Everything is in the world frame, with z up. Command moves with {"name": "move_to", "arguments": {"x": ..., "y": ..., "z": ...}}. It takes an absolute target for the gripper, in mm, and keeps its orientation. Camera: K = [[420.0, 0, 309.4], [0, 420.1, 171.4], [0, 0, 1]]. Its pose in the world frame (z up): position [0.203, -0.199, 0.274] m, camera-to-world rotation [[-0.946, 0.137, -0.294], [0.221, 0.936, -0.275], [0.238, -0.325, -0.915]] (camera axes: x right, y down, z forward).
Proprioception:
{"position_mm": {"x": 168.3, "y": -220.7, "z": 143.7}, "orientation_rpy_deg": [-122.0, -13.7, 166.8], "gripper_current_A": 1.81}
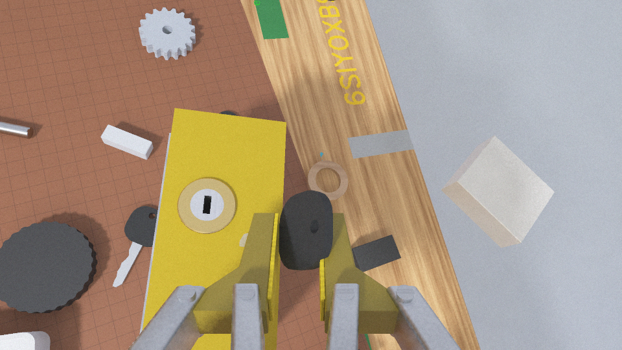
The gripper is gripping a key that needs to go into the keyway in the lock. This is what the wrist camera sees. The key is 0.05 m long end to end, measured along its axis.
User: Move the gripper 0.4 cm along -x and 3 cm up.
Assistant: {"name": "move_to", "arguments": {"x": 164.3, "y": -220.7, "z": 173.7}}

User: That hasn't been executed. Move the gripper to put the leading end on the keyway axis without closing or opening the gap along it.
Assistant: {"name": "move_to", "arguments": {"x": 178.4, "y": -237.8, "z": 143.7}}

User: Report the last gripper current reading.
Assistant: 1.81 A
